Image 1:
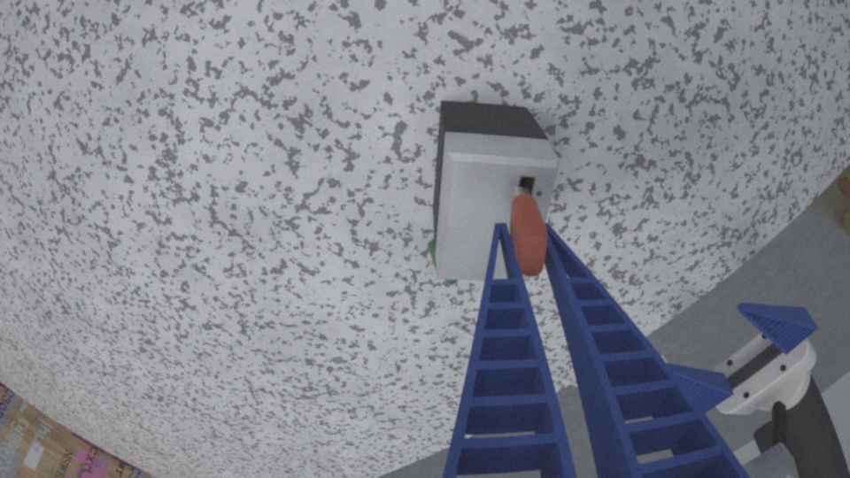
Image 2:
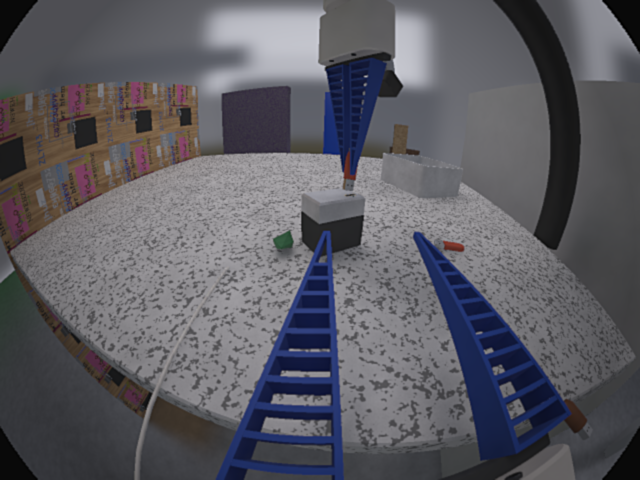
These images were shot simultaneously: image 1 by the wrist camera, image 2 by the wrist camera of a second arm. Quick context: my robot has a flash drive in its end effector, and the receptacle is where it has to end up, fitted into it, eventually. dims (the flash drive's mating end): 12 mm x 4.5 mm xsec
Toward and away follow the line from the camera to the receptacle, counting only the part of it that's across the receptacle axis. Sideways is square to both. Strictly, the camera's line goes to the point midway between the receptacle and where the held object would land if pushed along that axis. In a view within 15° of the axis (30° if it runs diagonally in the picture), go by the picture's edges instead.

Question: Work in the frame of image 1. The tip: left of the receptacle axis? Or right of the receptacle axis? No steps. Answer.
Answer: left
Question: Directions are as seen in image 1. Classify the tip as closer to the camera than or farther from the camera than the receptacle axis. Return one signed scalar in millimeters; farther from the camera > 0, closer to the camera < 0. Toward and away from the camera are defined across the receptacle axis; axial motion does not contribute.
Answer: 0.5
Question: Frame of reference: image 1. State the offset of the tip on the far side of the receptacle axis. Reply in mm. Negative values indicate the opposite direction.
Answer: 0.5
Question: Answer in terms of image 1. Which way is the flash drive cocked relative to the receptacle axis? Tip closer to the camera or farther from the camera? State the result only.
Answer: farther
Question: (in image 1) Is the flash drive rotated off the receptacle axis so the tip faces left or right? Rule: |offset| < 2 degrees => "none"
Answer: none
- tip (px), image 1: (519, 203)
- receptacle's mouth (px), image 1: (525, 192)
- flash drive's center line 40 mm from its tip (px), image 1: (532, 254)
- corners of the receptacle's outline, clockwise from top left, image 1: (521, 176), (534, 177), (528, 207), (515, 206)
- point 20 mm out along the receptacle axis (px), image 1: (537, 224)
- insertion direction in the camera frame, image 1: [0.00, -0.60, 0.80]
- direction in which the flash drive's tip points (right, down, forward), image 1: [0.13, -0.40, 0.91]
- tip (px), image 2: (347, 190)
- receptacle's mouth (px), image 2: (350, 195)
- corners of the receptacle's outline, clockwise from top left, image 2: (344, 195), (353, 193), (356, 195), (346, 196)
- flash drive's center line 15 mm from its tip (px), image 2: (349, 176)
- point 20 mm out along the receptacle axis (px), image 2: (351, 176)
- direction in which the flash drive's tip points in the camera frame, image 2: [-0.14, 0.95, 0.27]
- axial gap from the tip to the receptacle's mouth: 4.7 mm
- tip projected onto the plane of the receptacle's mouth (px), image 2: (347, 194)
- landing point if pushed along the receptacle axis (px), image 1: (517, 196)
